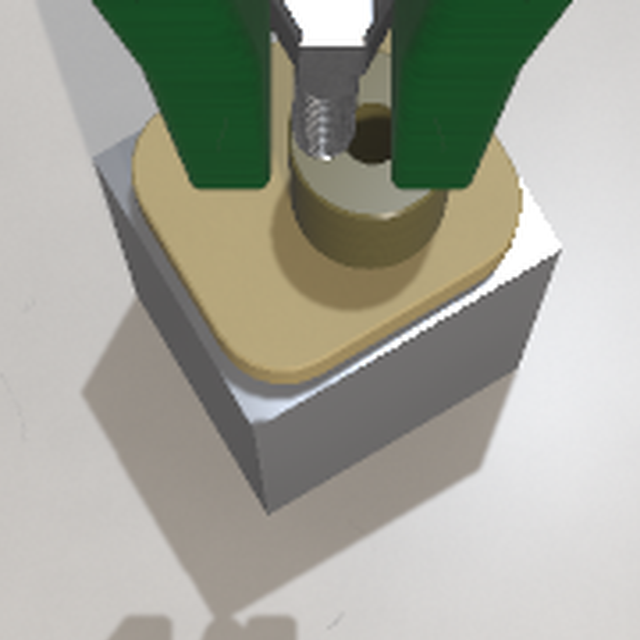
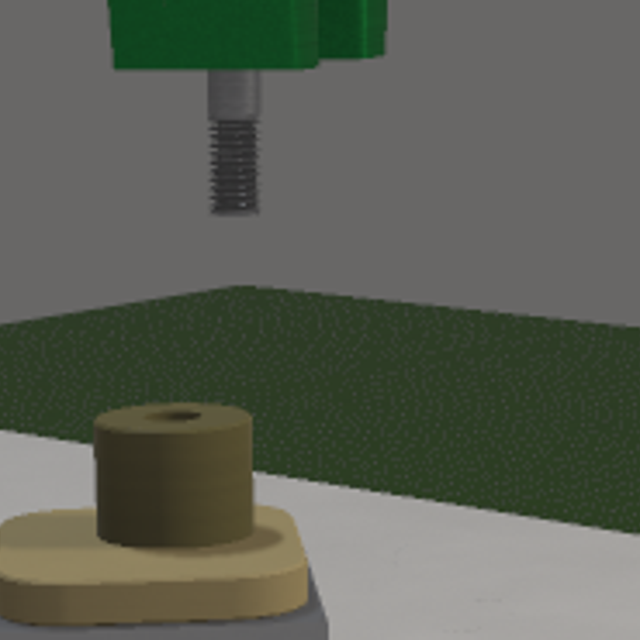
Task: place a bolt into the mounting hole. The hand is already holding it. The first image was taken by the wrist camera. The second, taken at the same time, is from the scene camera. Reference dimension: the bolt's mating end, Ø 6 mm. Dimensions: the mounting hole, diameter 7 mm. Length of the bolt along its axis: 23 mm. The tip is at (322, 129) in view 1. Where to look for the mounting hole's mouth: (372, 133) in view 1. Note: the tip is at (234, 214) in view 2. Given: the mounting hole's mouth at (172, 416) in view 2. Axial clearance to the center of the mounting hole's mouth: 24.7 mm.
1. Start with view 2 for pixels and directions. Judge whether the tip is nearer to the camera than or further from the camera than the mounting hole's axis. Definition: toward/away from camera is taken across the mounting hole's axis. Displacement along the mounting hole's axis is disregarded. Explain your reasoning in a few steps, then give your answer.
View 2: tip at (234, 214), mounting hole at (172, 416)
View 1: tip at (322, 129), mounting hole at (372, 133)
Let g be the gap along the axis, d the offset away from view 2's camera, and s the offset to the right in view 2
s ≈ 7.9 mm
In view 2 it looks 22.5 mm out along the axis: 0.98 g + 0.18 d = 22.5
In view 1 it looks -4.6 mm across the axis (right is positive): 0.85 d + 0.53 s = -4.6
Solving: g = 24.9 mm, d = -10.3 mm
=> Nearer
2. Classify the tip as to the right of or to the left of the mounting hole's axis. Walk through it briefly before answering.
Tip at (234, 214), mounting hole at (172, 416)
Gap along the axis ≈ 24.7 mm
Pushed straight in, it lands at (240, 430)
Its miss has a component of 67.8 px to the right
Scale that way ≈ 8.63 px/mm
Offset = 67.8 / 8.63 = 7.9 mm
=> Right
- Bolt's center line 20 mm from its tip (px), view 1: (331, 7)
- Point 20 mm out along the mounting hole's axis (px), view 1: (378, 31)
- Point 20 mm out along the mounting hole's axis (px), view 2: (166, 246)
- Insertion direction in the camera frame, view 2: [0.03, 0.96, 0.27]
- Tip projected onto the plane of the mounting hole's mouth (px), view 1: (323, 240)
